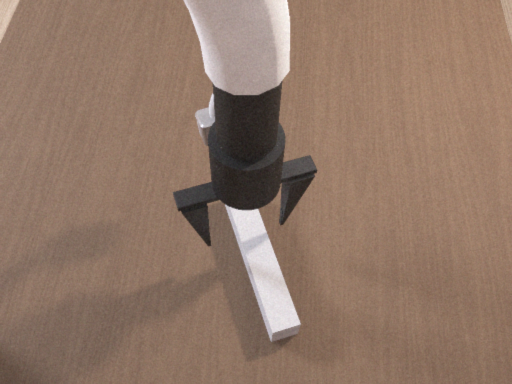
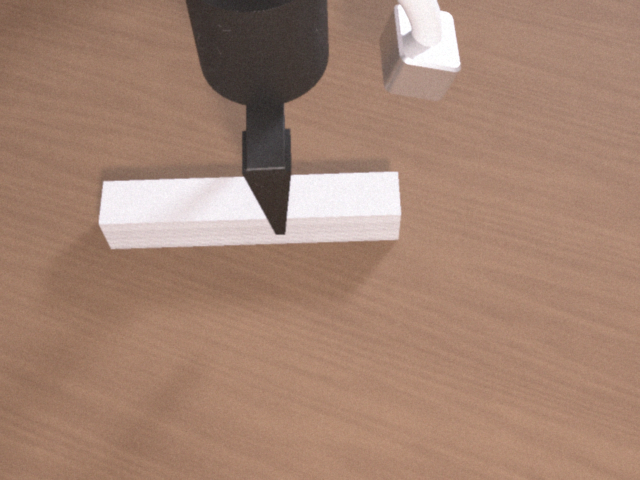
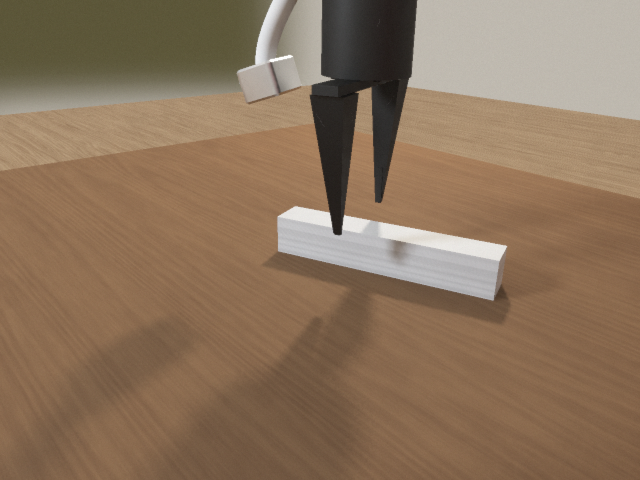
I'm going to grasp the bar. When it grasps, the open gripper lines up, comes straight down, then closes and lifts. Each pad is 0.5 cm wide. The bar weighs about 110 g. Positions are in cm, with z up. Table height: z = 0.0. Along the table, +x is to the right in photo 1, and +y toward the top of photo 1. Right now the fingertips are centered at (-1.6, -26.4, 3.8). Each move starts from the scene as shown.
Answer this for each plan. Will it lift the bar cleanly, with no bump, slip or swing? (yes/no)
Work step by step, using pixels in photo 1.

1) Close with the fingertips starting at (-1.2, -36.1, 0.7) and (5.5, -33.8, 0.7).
Open fingertips: (247, 341) and (318, 318)
Their height above the table: 0.7 cm
Way in: clear.
The fingers overlap it by 2.1 cm from their tips.
Width at the pads: 2.6 cm
Once gripped, the pads press on it head-on.
Weight: about 110 g
Center of mass: (258, 256), 7.5 cm horizontally from the middle of where it's gripped
The pads can hold that.
Answer: yes

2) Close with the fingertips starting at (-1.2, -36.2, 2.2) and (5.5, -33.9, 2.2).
Open fingertips: (248, 338) and (320, 314)
Their height above the table: 2.2 cm
Way in: clear.
The fingers overlap it by 0.7 cm from their tips.
Width at the pads: 2.6 cm
Once gripped, the pads press on it head-on.
Weight: about 110 g
Center of mass: (258, 256), 7.7 cm horizontally from the middle of where it's gripped
The pads can hold that.
Answer: yes

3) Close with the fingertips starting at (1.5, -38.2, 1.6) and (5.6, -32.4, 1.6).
Open fingertips: (278, 362) and (319, 300)
Their height above the table: 1.6 cm
Way in: clear.
The fingers overlap it by 1.2 cm from their tips.
They meet a corner or a slope.
That's too steep for friction to hold.
Answer: no

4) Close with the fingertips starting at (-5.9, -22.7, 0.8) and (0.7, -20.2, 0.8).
Open fingertips: (204, 214) and (267, 195)
Their height above the table: 0.8 cm
Way in: clear.
The fingers overlap it by 2.0 cm from their tips.
Width at the pads: 2.6 cm
Once gripped, the pads press on it head-on.
Weight: about 110 g
Center of mass: (258, 256), 6.8 cm horizontally from the middle of where it's gripped
The pads can hold that.
Answer: yes

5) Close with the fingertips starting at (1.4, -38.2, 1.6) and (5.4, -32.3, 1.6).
Open fingertips: (277, 361) and (317, 299)
Their height above the table: 1.6 cm
Way in: clear.
The fingers overlap it by 1.2 cm from their tips.
They meet a corner or a slope.
That's too steep for friction to hold.
Answer: no

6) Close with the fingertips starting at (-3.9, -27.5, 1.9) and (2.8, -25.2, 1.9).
Open fingertips: (221, 251) and (288, 231)
Their height above the table: 1.9 cm
Way in: clear.
The fingers overlap it by 0.9 cm from their tips.
Width at the pads: 2.6 cm
Once gripped, the pads press on it head-on.
Weight: about 110 g
Center of mass: (258, 256), 1.5 cm horizontally from the middle of where it's gripped
The pads can hold that.
Answer: yes
